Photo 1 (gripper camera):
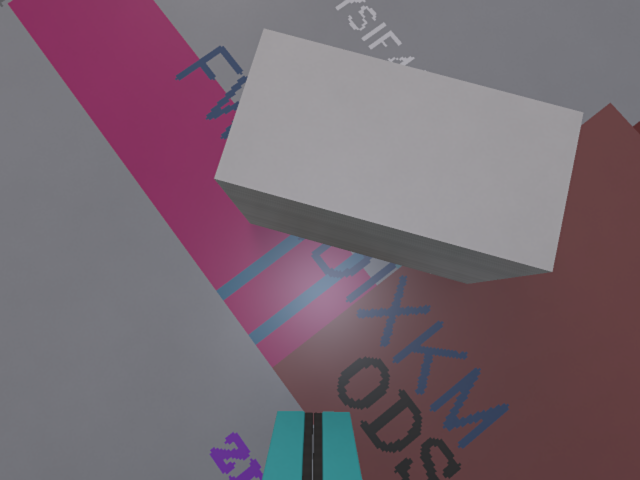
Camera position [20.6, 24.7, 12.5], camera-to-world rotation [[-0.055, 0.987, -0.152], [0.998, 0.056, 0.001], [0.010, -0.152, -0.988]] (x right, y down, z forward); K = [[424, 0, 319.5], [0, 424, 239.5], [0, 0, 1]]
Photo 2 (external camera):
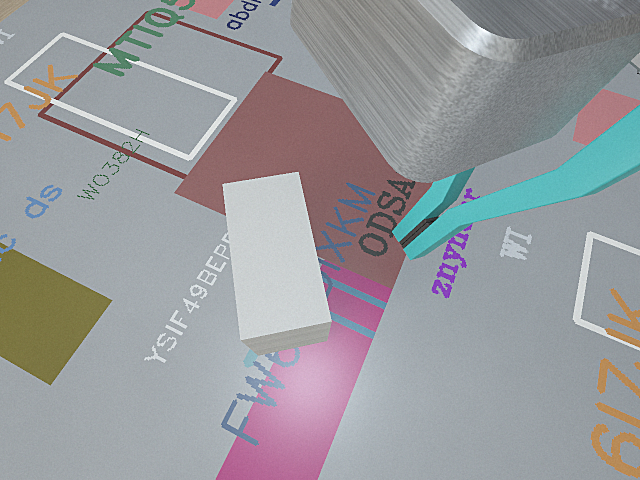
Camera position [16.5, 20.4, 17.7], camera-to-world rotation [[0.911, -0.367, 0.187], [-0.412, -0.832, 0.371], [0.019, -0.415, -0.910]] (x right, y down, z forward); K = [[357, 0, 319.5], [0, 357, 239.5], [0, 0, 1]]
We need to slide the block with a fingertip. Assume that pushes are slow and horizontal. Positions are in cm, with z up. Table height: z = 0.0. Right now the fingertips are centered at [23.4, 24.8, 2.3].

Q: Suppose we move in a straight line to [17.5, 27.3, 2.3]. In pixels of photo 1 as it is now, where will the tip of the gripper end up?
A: [424, 188]

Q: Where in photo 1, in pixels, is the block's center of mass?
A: [383, 178]

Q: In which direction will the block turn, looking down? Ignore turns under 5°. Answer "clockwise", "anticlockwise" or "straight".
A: anticlockwise
